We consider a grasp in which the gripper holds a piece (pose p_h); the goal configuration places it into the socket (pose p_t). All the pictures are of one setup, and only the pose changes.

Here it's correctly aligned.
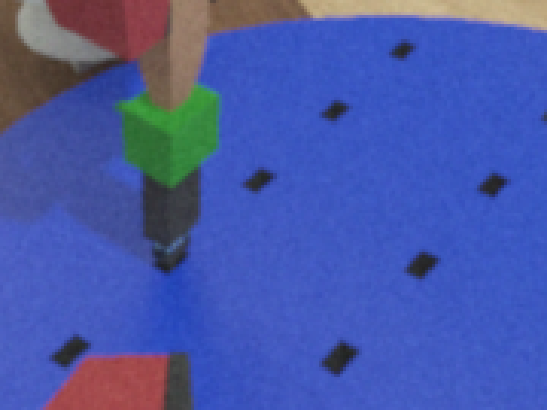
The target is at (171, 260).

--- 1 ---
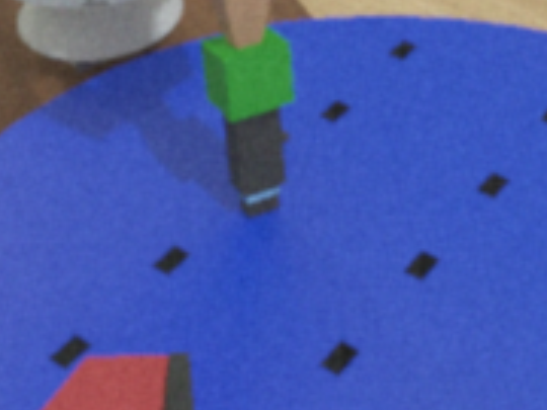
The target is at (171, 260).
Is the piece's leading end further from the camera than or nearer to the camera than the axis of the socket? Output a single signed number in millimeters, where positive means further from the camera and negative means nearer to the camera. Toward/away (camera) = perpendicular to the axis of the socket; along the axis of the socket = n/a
13.4

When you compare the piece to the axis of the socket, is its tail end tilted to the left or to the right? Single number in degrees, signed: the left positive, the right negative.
7

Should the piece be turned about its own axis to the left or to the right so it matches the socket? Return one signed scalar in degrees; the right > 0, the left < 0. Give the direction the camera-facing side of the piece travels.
27
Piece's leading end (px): (260, 209)
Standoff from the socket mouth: 0.6 mm
